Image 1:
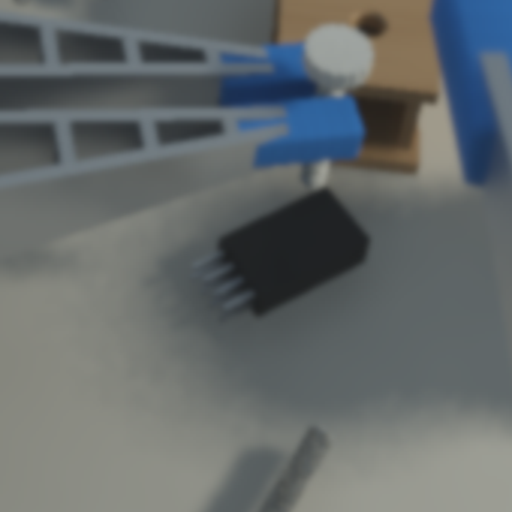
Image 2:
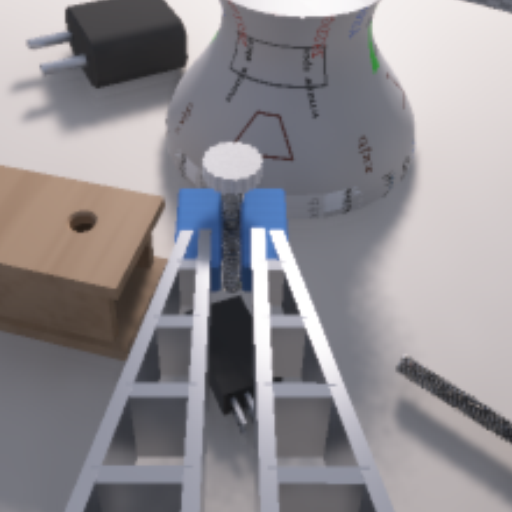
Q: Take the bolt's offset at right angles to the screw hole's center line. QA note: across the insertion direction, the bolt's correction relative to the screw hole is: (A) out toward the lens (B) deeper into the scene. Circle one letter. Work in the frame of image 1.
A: B
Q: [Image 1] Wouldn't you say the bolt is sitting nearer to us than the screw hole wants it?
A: Yes
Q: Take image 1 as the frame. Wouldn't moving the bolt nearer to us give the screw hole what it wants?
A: No
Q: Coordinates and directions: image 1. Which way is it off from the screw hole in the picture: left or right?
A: Left
